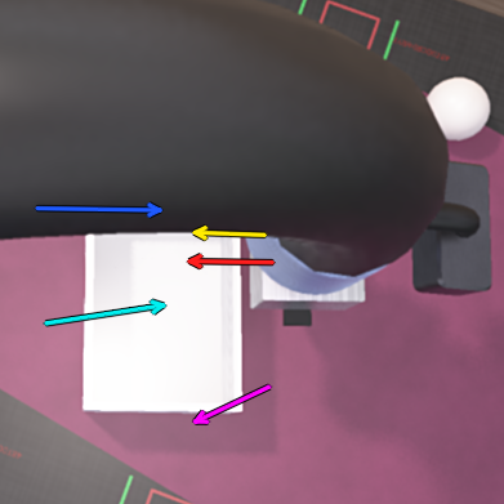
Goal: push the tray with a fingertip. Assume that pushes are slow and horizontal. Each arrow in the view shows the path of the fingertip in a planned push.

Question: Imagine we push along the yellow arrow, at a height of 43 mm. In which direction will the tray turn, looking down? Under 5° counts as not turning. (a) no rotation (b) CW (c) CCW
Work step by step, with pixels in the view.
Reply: The push goes from (264, 234) to (195, 232).
In the view, it goes mostly left.
The center of mass is at (158, 303). Projected to the push's height, it's at (161, 298).
The push's line passes above the center of mass.
Pushing left, above the center of mass, turns it counterclockwise.
Answer: c
